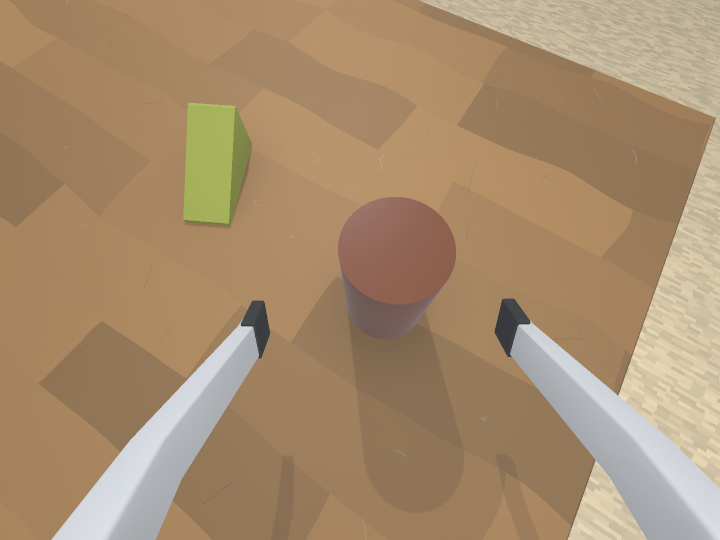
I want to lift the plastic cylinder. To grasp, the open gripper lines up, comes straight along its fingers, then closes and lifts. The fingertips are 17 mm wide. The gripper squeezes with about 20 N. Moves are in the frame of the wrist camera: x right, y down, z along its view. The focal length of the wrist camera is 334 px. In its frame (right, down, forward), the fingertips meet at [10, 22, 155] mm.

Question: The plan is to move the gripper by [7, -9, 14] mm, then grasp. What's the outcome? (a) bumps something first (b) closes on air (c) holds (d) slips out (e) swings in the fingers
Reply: c

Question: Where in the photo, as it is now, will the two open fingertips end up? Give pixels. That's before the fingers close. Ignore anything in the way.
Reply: [289, 296] and [500, 294]

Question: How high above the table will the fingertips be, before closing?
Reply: 56 mm
